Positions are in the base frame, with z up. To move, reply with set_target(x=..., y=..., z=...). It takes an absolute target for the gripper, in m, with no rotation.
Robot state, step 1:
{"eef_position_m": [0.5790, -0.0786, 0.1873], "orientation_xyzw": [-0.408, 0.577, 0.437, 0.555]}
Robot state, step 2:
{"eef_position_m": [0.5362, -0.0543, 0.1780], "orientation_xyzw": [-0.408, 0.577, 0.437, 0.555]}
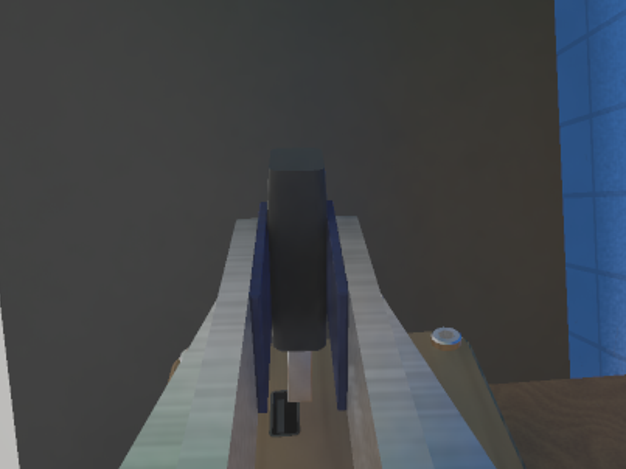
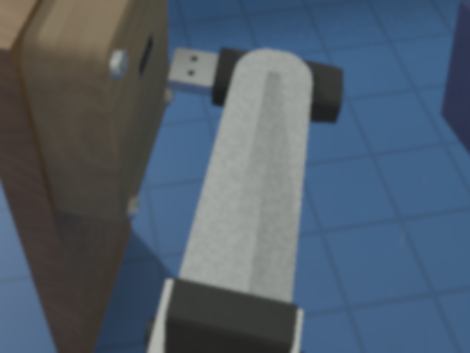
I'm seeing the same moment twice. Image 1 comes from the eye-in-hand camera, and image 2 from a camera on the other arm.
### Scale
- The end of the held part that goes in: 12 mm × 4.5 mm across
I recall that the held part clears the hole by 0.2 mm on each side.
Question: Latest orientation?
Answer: [-0.408, 0.577, 0.437, 0.555]
